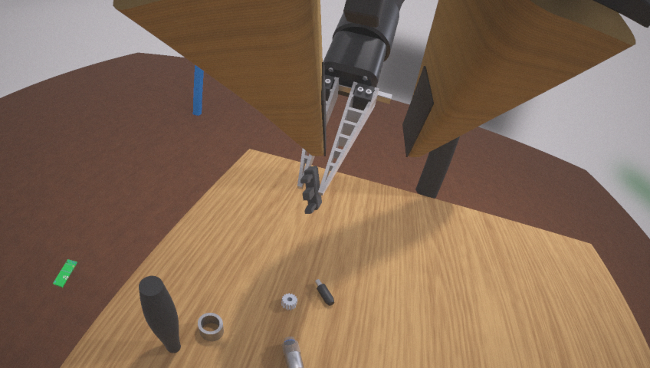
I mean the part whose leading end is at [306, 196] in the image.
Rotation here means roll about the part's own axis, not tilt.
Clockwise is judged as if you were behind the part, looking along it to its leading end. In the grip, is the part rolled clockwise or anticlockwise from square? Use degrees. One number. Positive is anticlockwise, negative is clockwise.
-21

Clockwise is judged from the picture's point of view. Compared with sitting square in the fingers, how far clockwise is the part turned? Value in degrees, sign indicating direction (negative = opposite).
-21

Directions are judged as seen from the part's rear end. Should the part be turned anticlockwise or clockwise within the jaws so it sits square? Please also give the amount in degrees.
21° anticlockwise

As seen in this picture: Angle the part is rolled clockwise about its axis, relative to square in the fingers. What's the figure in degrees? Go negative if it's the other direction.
-21
